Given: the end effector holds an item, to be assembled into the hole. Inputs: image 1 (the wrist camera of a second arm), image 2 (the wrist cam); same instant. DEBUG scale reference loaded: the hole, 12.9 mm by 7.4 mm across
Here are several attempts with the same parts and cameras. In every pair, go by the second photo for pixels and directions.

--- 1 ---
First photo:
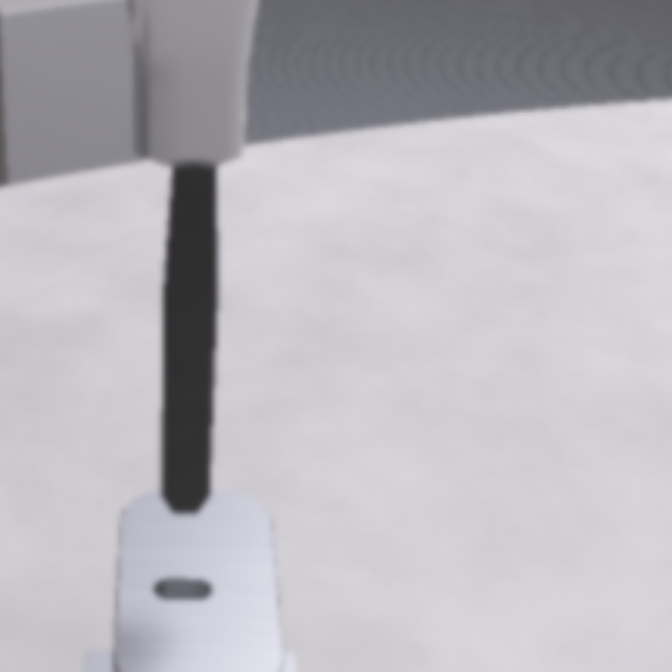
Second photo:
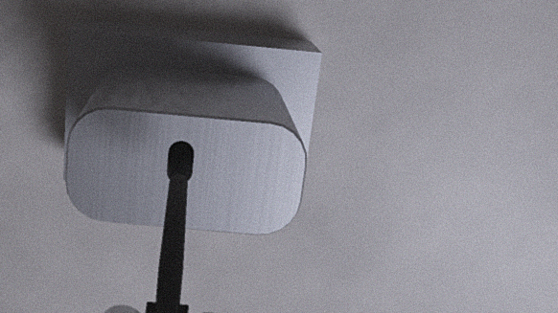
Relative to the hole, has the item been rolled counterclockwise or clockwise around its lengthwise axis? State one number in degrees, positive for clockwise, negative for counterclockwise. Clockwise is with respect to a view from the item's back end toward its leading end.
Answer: 0

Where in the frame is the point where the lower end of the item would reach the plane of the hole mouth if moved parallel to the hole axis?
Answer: (180, 162)

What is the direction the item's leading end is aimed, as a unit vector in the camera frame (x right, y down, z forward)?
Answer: [-0.01, -0.31, 0.95]

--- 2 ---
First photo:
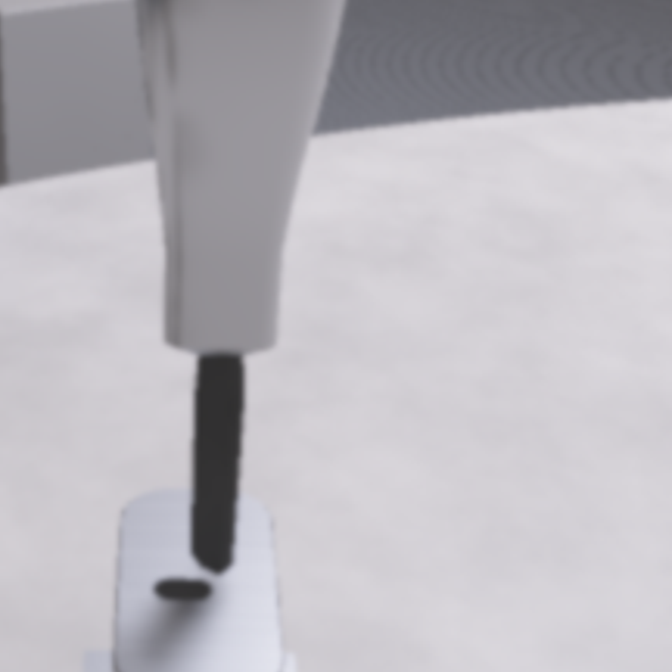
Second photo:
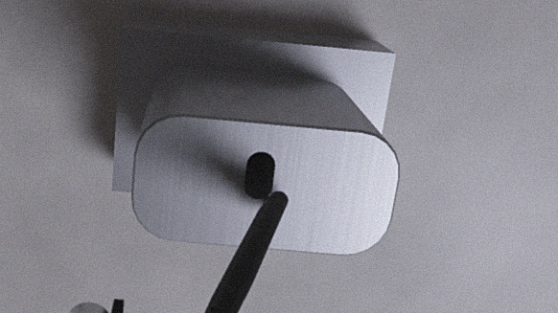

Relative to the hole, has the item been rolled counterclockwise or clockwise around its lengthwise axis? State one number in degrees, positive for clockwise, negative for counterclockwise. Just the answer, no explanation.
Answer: 30

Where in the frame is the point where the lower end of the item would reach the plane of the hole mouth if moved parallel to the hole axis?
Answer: (273, 199)

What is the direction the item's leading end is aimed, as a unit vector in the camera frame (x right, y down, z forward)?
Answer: [0.24, -0.27, 0.93]

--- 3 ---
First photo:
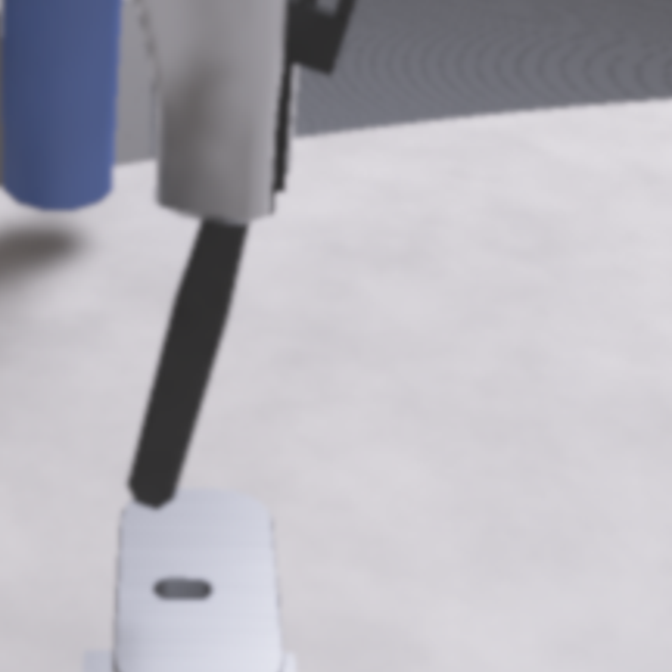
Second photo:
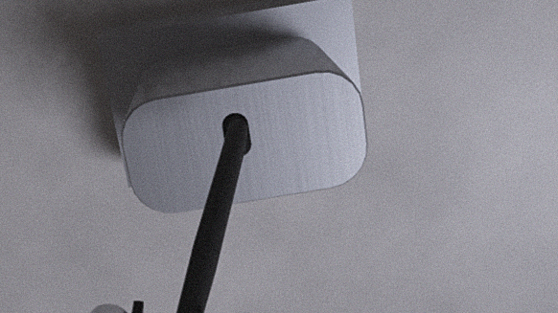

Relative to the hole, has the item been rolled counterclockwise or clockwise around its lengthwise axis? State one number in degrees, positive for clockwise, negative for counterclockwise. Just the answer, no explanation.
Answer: 15

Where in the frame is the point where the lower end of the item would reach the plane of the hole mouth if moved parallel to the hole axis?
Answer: (235, 108)

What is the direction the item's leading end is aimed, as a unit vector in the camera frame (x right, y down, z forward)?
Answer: [0.16, -0.50, 0.85]
